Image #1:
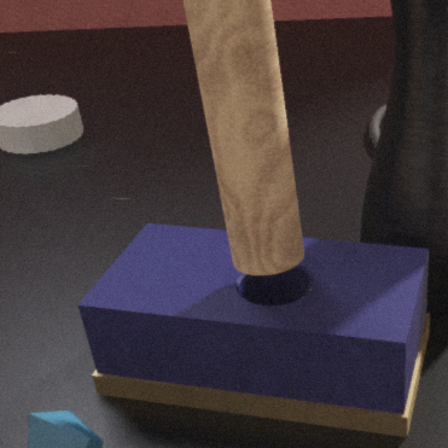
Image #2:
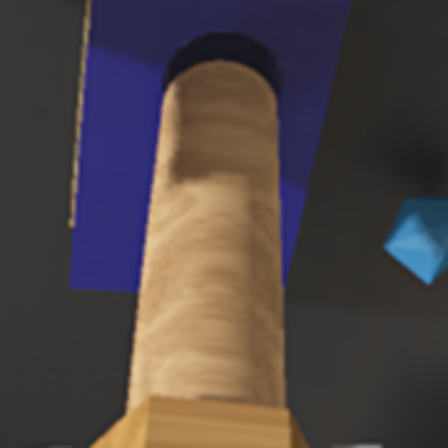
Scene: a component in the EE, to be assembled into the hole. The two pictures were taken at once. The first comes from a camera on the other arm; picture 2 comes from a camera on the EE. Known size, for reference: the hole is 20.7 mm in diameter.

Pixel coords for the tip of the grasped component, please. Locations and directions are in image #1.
(268, 257)
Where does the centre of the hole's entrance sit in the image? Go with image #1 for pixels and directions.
(275, 282)
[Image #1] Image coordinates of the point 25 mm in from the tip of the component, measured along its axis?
(255, 174)
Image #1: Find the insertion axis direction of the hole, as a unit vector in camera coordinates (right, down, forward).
[0.03, 0.82, 0.58]
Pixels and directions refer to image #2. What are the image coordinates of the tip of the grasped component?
(220, 109)
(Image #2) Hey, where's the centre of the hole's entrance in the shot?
(222, 83)
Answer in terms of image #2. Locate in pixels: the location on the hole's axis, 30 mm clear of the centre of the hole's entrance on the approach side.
(231, 165)
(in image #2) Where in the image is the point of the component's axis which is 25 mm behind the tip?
(216, 190)
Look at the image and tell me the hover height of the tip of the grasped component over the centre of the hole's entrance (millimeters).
7.9
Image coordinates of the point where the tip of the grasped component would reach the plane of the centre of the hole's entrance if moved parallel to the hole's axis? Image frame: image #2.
(218, 89)
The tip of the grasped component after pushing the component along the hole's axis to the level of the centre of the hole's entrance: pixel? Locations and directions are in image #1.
(271, 280)
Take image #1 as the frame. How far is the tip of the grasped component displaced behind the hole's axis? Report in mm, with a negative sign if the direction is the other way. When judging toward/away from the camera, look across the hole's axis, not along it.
1.1
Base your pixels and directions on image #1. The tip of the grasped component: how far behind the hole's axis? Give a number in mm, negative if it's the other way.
1.1
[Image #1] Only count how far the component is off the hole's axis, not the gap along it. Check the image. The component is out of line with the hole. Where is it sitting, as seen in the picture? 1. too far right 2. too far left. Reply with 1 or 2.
2
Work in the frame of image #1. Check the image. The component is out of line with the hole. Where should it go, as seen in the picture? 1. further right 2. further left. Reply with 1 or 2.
1
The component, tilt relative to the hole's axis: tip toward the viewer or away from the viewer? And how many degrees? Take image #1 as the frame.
5° toward
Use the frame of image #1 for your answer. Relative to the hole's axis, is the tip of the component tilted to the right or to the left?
right
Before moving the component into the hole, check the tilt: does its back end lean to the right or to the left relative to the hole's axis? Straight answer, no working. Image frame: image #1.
left
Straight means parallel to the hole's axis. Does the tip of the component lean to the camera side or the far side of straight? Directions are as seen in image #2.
It leans to the camera side, by 4°.
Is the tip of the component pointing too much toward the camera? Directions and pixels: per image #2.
Yes
